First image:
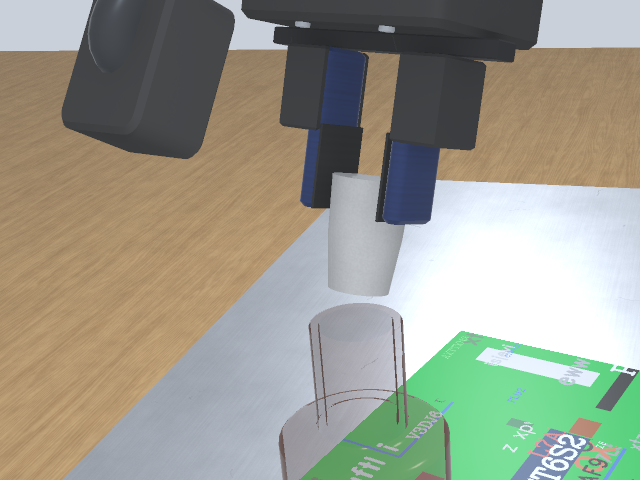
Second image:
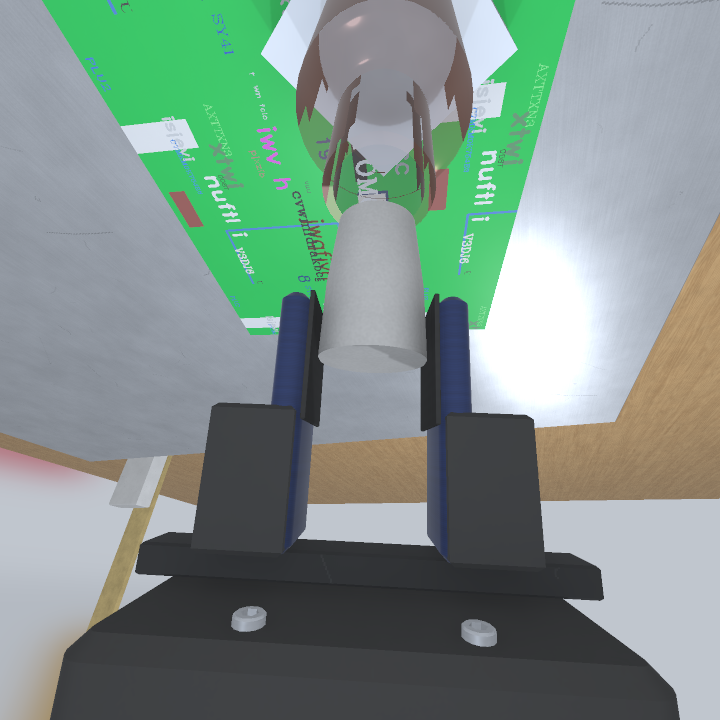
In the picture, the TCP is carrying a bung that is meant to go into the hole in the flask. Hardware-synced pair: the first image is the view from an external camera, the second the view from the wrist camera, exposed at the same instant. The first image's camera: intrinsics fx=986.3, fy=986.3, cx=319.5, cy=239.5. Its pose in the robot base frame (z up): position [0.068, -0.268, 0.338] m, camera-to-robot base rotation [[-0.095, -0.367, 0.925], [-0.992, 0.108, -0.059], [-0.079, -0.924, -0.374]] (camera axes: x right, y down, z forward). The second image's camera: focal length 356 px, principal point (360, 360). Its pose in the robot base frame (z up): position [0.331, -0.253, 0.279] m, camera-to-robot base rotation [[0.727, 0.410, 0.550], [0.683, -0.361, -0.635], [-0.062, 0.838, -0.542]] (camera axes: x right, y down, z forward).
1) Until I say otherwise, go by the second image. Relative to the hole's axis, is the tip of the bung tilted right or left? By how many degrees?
Left, 1.0°
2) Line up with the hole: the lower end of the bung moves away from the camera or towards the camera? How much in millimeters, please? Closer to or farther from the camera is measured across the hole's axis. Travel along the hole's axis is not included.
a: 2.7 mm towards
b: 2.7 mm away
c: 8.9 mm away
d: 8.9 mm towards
a
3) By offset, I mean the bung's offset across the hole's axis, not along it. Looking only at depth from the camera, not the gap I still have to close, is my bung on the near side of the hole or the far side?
It's on the far side.
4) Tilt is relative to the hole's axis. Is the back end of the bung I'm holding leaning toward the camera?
No.
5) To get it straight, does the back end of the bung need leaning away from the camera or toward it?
Toward the camera
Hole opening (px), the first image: (355, 323)
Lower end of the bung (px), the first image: (358, 289)
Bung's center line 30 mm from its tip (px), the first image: (369, 203)
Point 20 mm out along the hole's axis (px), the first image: (351, 270)
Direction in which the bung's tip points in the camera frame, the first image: [-0.12, 0.98, 0.14]
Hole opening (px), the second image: (378, 192)
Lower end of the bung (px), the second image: (376, 226)
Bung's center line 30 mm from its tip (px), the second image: (373, 328)
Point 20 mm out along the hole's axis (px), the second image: (375, 237)
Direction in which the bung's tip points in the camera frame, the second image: [0.04, -0.97, 0.26]
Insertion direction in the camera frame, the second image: [0.06, -0.84, 0.54]
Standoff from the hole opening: 11.8 mm
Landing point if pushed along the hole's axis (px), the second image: (378, 200)
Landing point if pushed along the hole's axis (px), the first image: (360, 320)
